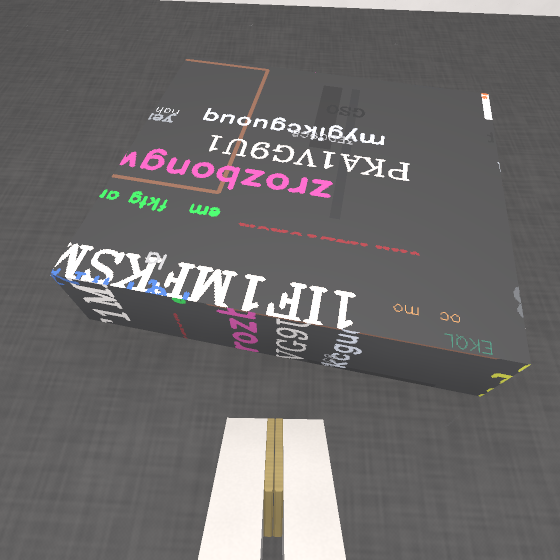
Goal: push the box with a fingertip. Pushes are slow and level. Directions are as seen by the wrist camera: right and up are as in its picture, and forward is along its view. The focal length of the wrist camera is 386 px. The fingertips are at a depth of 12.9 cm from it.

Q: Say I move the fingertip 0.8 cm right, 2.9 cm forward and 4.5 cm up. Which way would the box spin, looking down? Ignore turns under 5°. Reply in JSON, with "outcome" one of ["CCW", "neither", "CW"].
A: {"outcome": "neither"}

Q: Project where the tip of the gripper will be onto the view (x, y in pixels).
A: (295, 299)

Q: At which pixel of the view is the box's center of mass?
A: (307, 195)

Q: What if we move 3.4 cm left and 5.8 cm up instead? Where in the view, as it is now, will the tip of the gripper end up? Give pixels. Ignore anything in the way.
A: (173, 264)

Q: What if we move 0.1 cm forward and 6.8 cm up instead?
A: (274, 233)
